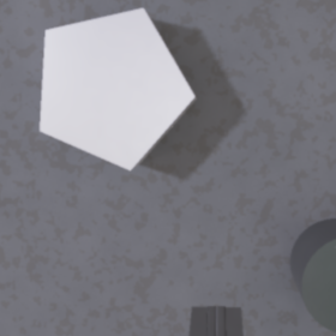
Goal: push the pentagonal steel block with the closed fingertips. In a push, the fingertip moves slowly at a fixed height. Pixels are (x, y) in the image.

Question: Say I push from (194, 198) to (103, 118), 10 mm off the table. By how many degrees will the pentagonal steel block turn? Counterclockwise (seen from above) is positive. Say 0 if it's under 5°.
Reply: -29
